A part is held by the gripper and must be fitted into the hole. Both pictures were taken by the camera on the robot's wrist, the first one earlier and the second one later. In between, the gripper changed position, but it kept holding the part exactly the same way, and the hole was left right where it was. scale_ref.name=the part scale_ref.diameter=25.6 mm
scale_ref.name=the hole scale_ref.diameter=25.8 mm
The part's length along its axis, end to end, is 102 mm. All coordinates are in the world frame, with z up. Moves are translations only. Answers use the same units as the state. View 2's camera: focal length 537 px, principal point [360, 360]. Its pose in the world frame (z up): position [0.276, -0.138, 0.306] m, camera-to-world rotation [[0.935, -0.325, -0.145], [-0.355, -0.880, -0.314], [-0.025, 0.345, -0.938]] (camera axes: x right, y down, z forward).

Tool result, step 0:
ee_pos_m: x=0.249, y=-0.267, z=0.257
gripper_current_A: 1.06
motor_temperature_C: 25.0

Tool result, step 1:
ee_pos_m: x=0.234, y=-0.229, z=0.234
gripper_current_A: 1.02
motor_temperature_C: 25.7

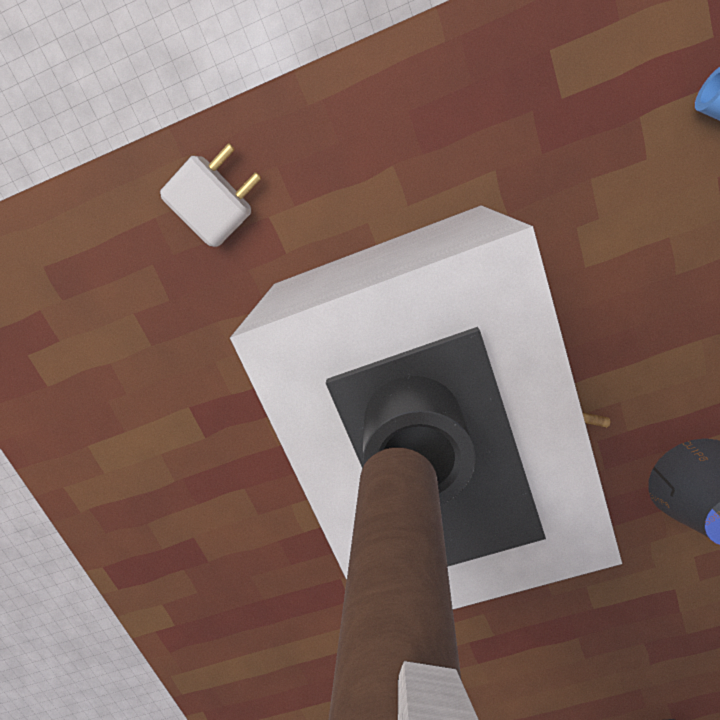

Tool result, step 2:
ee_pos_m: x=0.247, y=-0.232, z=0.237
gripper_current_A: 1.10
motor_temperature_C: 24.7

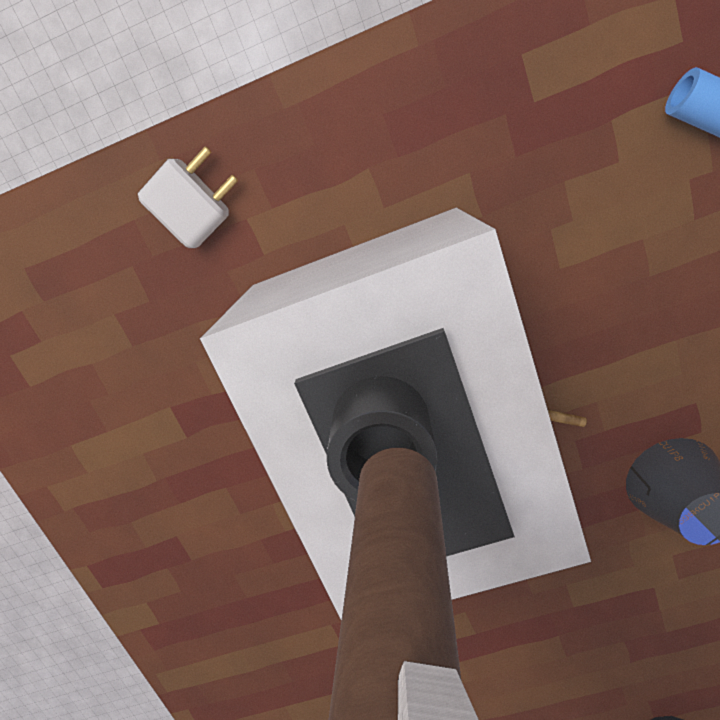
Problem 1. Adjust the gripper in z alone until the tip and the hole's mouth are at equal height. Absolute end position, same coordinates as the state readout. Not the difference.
x=0.247, y=-0.232, z=0.224
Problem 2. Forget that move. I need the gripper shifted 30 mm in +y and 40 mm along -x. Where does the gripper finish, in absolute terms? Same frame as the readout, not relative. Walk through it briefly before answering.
Now at x=0.247, y=-0.232, z=0.237
Move by x=-0.040, y=0.030, z=0.000
x: 0.247 - 0.040 = 0.207
y: -0.232 + 0.030 = -0.202
z: 0.237 + 0.000 = 0.237
=> x=0.207, y=-0.202, z=0.237
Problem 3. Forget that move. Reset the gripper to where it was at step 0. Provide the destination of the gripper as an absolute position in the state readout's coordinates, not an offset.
x=0.249, y=-0.267, z=0.257
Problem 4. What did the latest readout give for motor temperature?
24.7 C
